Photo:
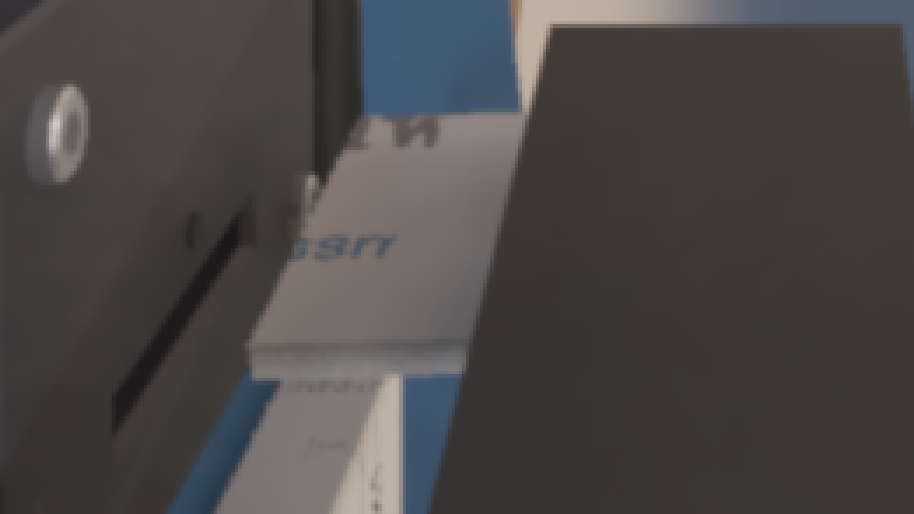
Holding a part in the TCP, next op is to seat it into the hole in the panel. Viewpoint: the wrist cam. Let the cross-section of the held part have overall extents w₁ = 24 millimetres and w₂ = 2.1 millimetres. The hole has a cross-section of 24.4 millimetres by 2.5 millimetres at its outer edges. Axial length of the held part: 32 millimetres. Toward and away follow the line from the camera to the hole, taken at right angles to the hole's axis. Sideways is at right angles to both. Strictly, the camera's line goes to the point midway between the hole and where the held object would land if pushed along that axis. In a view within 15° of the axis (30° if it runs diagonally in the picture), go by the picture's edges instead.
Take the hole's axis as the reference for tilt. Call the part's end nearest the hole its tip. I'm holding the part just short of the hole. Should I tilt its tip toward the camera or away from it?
Toward the camera.
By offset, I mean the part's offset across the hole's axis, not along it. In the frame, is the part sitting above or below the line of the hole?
Above
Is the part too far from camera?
Yes
